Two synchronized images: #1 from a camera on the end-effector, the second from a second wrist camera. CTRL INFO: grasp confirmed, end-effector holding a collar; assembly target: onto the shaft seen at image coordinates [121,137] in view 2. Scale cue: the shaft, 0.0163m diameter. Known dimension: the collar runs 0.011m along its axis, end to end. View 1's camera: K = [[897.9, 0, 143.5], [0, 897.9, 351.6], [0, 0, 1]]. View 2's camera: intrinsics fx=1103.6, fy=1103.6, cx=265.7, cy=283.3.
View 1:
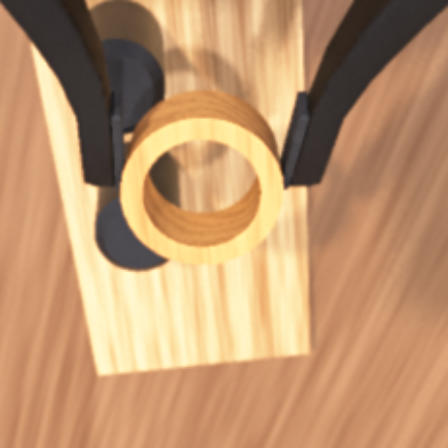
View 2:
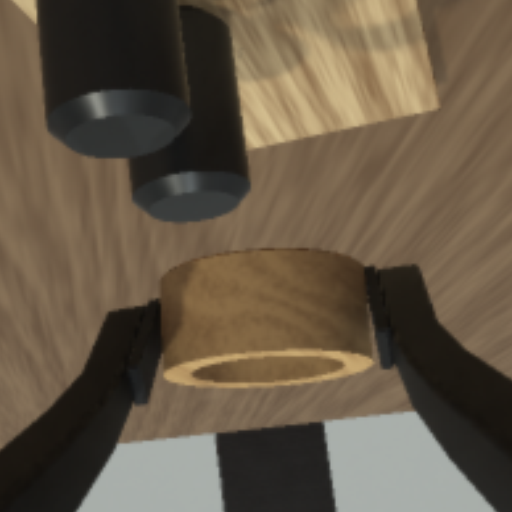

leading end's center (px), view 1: (202, 163)
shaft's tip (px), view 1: (116, 92)
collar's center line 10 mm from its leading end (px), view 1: (201, 193)
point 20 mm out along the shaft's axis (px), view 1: (112, 142)
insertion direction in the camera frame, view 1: [0.00, -0.59, 0.81]
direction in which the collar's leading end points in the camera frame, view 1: [0.07, -0.60, 0.80]
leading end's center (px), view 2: (262, 275)
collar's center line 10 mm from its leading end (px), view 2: (267, 364)
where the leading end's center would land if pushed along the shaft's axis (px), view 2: (243, 133)
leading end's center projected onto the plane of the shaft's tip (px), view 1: (197, 119)

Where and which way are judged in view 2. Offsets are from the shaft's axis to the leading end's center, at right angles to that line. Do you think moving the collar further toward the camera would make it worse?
No

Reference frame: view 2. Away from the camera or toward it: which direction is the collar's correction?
Toward the camera.

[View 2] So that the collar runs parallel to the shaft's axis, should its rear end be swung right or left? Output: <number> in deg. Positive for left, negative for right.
-4

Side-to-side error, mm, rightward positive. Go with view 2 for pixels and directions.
13.8 mm

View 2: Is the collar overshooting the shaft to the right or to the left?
right

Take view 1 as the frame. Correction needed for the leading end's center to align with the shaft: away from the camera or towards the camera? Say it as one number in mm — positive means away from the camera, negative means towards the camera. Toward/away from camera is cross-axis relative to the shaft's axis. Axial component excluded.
-4.9

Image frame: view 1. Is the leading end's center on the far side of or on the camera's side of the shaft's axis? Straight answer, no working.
far side
